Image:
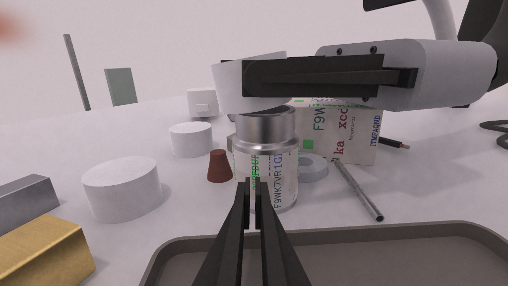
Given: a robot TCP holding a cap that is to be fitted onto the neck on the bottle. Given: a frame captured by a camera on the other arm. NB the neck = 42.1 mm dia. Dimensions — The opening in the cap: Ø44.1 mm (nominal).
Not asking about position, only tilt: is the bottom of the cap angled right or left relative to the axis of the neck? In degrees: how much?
Right, 8 degrees
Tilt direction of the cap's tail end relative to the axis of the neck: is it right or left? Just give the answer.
Left
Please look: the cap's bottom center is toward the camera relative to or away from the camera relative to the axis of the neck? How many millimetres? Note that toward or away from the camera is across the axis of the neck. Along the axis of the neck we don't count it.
Can't tell exactly from this view: somewhere between 15.0 mm toward and 1.0 mm toward. A closer look or another angle would help.
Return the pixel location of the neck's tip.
(264, 108)
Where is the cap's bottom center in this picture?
(255, 104)
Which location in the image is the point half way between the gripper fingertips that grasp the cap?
(230, 76)
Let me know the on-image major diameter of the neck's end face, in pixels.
59 px
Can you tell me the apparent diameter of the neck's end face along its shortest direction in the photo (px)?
12 px
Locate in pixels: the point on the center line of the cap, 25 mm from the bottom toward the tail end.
(249, 65)
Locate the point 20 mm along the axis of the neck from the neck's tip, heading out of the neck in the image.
(264, 78)
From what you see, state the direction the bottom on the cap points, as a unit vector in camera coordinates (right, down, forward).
[0.18, 0.92, 0.34]
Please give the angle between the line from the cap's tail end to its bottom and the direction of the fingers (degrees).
100 degrees
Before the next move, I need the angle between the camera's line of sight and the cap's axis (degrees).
80 degrees
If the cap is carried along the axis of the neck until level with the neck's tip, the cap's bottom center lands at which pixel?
(256, 109)
